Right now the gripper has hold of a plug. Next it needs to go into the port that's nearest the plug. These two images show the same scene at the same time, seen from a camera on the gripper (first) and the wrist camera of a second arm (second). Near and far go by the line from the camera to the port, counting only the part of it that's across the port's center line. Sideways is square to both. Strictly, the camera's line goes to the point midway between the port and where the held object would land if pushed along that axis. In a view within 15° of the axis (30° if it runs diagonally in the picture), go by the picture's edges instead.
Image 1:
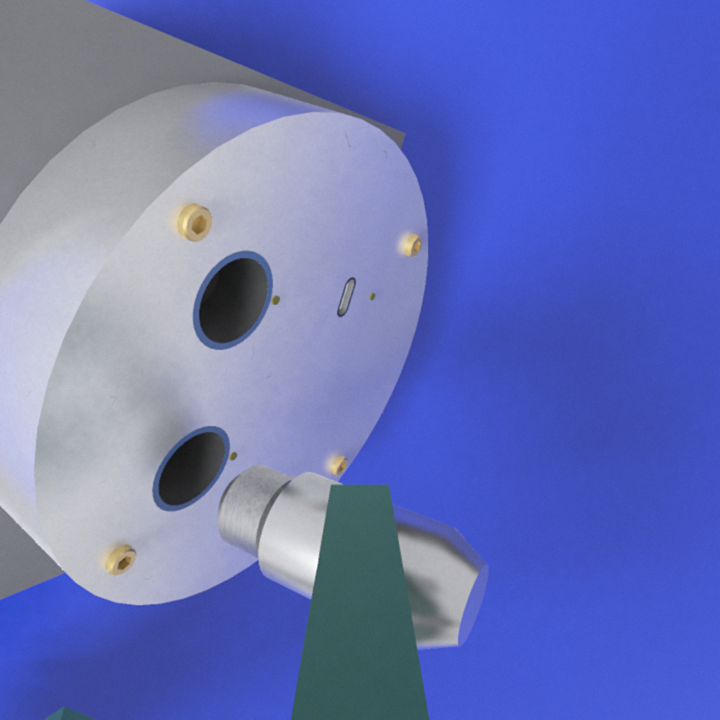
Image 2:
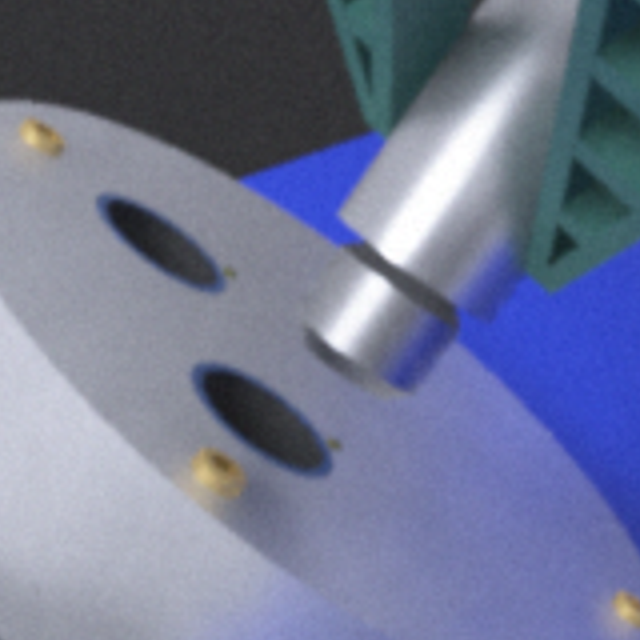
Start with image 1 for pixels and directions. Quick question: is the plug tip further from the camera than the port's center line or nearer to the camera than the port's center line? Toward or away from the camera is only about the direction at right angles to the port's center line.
Further

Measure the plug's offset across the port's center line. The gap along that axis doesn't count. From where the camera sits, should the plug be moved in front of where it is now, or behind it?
in front

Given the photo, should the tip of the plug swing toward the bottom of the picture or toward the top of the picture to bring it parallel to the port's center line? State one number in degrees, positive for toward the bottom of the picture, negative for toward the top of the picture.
-11
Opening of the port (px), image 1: (193, 468)
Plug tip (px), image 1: (237, 500)
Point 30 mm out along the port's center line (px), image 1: (299, 549)
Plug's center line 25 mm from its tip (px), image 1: (341, 546)
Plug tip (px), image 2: (344, 369)
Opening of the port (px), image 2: (263, 419)
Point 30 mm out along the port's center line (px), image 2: (419, 219)
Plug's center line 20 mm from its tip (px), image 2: (445, 226)
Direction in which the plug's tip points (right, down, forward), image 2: [-0.59, 0.80, 0.15]
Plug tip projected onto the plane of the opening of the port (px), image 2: (289, 438)
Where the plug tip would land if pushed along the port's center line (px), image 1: (202, 473)

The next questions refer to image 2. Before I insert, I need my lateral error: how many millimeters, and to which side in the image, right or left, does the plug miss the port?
4 mm, right

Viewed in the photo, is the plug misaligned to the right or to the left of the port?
Right
